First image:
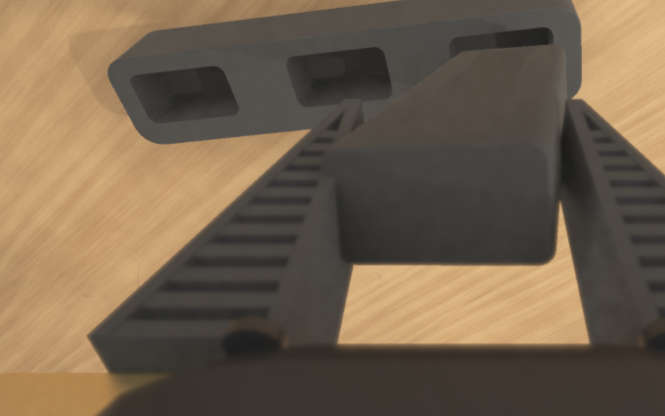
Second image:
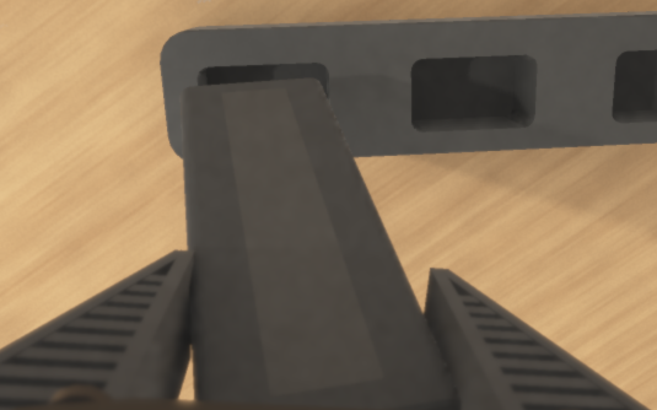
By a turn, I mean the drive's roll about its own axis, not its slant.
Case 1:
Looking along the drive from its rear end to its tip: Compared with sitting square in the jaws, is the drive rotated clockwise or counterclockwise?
Counterclockwise
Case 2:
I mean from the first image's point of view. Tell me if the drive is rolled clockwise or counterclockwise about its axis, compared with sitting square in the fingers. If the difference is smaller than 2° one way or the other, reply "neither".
Counterclockwise
